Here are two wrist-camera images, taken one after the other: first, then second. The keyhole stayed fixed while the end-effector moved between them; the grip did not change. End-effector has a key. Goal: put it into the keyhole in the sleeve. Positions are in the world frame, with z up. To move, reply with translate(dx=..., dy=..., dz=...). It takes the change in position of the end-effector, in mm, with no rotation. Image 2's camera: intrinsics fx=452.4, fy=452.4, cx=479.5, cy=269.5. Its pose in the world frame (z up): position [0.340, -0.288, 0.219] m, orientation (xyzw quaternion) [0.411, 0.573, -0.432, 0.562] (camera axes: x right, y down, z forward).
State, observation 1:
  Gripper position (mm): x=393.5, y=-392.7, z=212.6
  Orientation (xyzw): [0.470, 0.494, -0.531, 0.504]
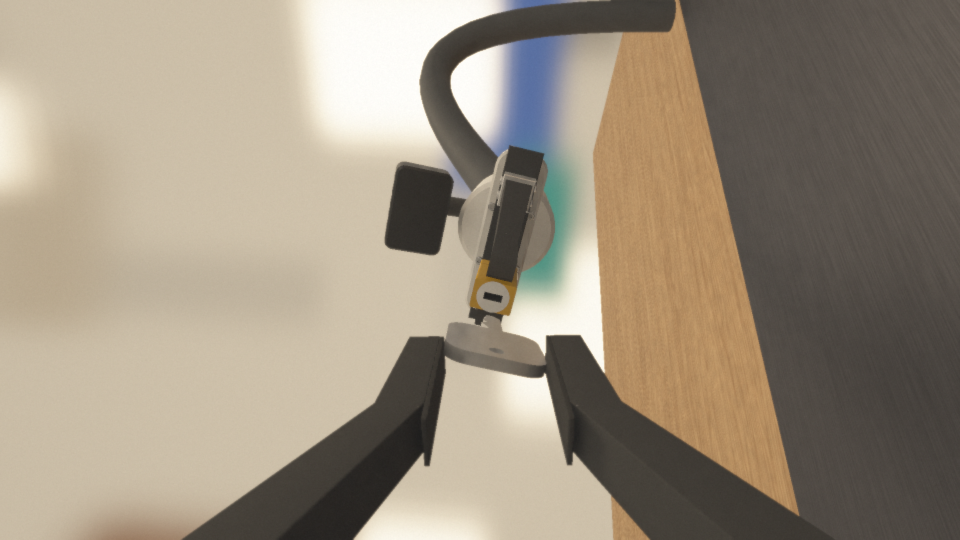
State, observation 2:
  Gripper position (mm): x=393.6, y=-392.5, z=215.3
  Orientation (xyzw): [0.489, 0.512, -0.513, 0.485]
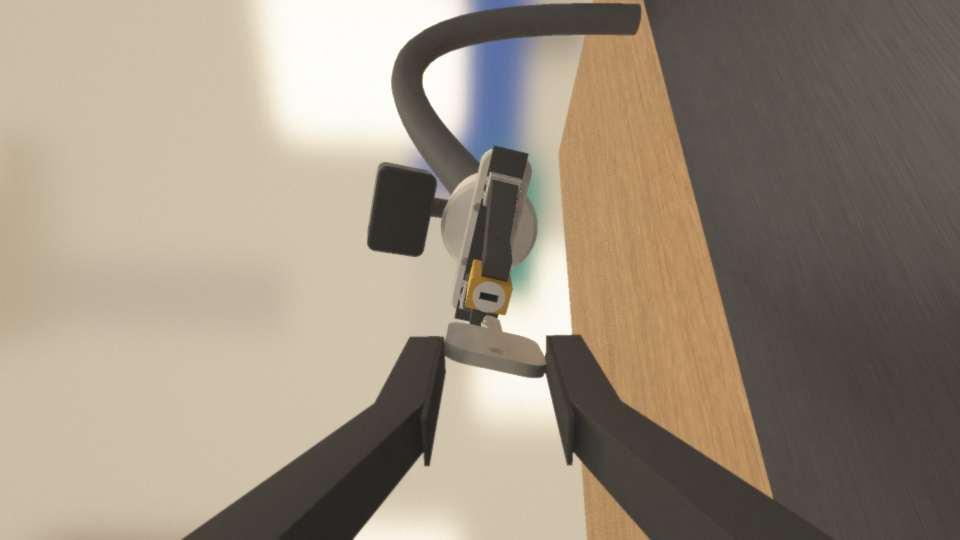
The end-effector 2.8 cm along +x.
translate(dx=28.0, dy=0.0, dz=0.0)
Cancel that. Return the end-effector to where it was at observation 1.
translate(dx=-0.1, dy=-0.2, dz=-2.7)
